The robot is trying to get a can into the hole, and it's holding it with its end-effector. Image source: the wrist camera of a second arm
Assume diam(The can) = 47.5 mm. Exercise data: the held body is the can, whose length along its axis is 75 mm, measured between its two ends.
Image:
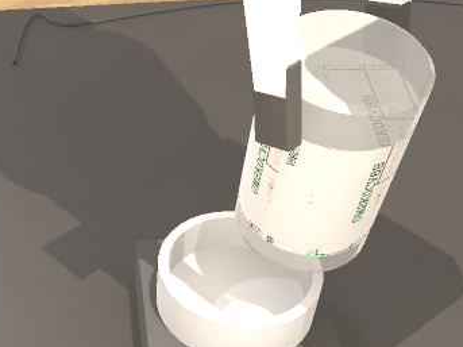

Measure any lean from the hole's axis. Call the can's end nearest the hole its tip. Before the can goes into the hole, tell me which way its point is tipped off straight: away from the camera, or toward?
Away

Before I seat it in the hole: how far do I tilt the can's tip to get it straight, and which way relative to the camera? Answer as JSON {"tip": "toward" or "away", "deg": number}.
{"tip": "toward", "deg": 9}

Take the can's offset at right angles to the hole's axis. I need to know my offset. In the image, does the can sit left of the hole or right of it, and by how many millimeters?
Right of it, 17.8 mm

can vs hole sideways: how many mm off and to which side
17.8 mm, right

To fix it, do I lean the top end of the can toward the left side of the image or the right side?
Left side

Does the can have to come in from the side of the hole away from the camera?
Yes

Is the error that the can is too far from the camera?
Yes

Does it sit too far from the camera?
Yes.
